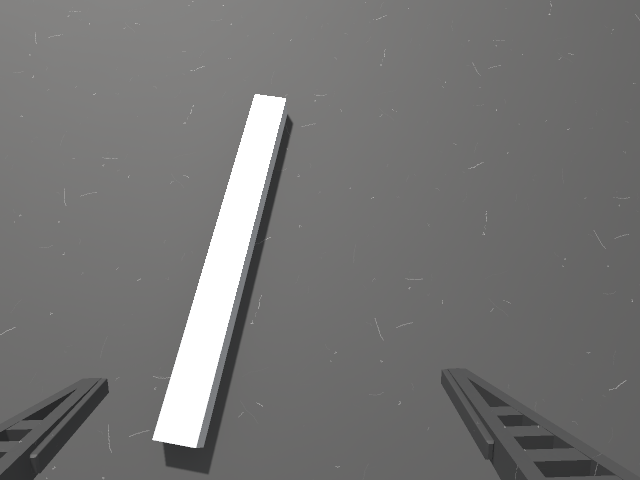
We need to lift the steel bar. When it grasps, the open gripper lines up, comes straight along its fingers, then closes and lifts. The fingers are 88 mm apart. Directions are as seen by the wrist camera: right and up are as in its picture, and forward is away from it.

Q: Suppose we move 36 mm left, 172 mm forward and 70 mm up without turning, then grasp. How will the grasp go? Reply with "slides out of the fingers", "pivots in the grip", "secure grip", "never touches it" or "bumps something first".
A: pivots in the grip

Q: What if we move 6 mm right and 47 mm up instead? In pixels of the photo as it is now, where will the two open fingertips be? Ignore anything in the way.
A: (130, 206) and (461, 200)

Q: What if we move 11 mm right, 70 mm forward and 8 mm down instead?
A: (215, 348) and (420, 343)

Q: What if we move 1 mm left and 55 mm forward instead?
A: (173, 337) and (397, 332)

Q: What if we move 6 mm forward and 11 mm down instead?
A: (120, 418) and (434, 409)

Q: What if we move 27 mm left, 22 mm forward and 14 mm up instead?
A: (57, 316) and (336, 309)

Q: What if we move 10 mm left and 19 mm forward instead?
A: (107, 364) and (393, 357)

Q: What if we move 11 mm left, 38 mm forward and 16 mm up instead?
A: (131, 304) and (380, 298)
